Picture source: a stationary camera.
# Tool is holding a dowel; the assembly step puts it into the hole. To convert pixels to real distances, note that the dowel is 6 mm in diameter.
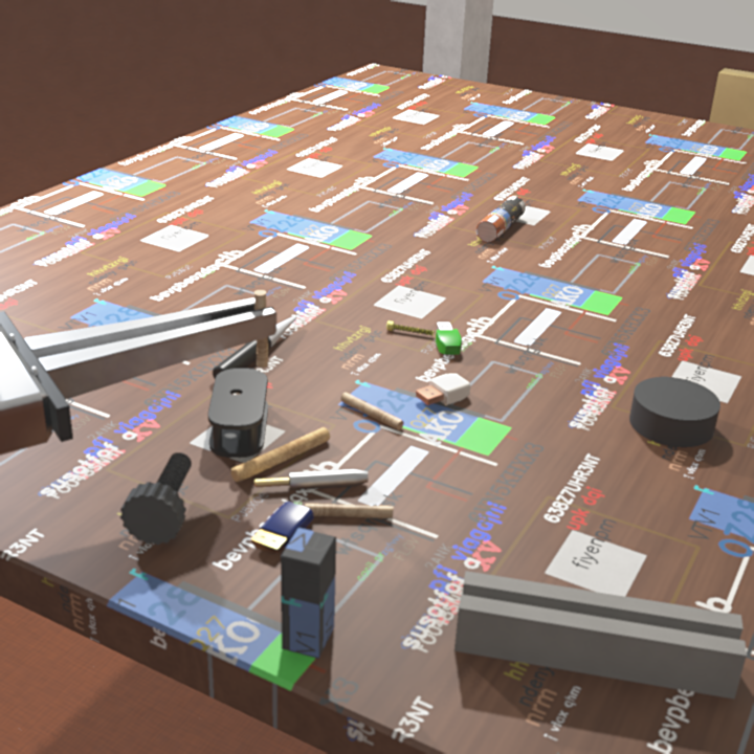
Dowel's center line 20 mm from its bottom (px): x=261, y=332
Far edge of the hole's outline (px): x=236, y=388
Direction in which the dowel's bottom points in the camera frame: [-0.02, 0.85, 0.53]
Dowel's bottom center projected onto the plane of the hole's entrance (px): x=263, y=402
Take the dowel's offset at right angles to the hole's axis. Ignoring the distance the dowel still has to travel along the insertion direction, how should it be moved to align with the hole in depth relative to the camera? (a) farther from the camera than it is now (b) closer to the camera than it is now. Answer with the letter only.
a
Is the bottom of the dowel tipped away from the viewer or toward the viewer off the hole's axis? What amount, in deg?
Away, 2 degrees
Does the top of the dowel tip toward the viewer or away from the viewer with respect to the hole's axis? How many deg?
Toward, 2 degrees
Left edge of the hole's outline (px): x=229, y=392
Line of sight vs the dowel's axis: 59 degrees
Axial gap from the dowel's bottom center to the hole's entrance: 22.9 mm
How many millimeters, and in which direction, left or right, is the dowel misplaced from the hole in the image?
14.7 mm, right
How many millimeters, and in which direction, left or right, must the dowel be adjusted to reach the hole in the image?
14.7 mm, left
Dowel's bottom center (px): x=262, y=365
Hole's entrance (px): x=236, y=392
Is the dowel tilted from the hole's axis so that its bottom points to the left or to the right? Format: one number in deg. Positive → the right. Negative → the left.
+1
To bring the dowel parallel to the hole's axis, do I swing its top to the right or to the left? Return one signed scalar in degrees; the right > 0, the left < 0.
+1
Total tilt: 2 degrees
